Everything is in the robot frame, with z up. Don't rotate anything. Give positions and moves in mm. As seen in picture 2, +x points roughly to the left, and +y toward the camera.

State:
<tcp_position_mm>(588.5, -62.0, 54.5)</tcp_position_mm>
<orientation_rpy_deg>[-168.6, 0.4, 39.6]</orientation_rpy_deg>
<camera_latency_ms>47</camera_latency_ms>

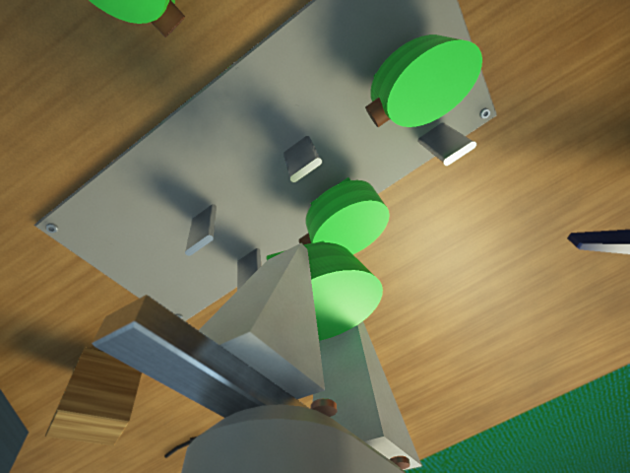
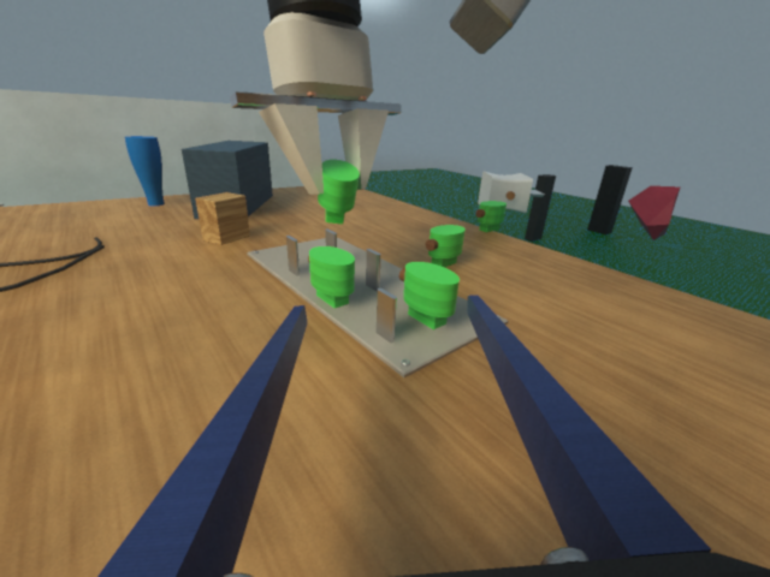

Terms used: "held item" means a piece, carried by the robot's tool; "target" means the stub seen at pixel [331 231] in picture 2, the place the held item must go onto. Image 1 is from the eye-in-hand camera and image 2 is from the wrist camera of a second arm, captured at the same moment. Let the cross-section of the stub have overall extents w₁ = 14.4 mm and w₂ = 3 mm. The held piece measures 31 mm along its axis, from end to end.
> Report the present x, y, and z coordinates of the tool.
(588.5, -62.0, 54.5)
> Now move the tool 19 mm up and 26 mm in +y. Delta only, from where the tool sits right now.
(0.0, 26.0, 19.0)
